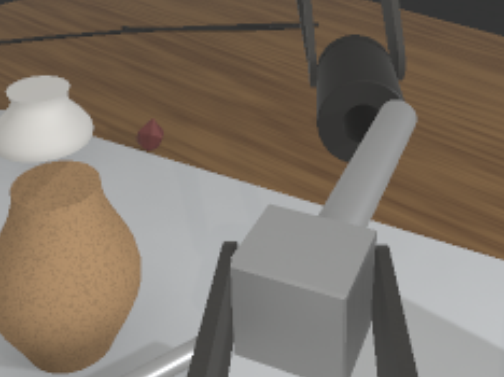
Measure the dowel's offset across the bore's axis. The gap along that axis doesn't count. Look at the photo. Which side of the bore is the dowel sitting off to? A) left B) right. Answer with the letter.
B

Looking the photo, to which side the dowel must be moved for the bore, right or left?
Left

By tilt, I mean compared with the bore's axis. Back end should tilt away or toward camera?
toward

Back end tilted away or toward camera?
away

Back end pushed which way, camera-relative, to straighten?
Toward the camera.

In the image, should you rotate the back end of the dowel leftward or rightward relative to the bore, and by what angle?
Rightward, 22°

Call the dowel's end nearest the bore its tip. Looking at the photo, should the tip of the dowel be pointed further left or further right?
It should be pointed further left.

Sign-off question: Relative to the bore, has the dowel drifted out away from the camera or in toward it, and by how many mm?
In toward the camera, 1.8 mm

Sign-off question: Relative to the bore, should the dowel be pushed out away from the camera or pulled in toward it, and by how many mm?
Out away from the camera, 1.8 mm
